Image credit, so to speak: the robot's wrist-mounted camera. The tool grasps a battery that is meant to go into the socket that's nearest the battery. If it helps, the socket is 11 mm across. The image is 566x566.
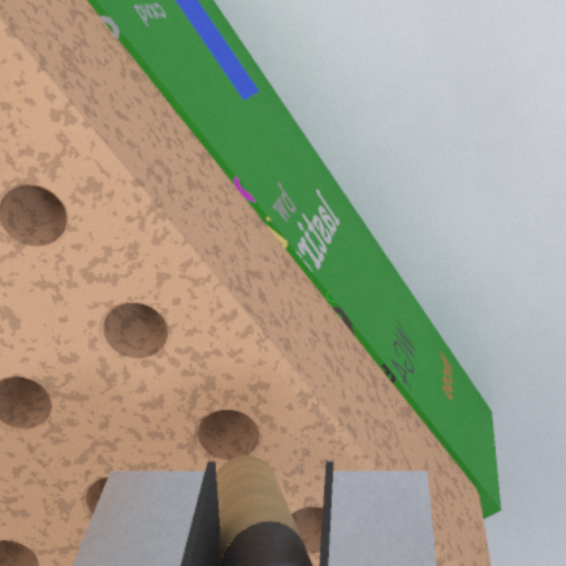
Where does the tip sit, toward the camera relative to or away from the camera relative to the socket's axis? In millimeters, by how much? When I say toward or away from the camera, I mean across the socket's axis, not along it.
toward, 5 mm

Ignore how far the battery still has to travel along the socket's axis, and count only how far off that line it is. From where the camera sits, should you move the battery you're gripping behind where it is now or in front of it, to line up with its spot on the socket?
Behind

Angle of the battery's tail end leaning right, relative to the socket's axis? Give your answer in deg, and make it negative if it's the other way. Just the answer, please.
7

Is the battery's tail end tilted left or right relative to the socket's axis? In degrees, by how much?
right, 7°

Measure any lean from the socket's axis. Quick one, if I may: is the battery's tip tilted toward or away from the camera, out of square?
Away

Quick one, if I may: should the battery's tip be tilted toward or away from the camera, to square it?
Toward
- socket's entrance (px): (228, 437)
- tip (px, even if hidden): (243, 490)
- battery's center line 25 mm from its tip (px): (259, 550)
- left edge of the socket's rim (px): (197, 432)
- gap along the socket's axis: 16 mm
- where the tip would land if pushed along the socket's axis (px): (257, 418)
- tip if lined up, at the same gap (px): (211, 510)
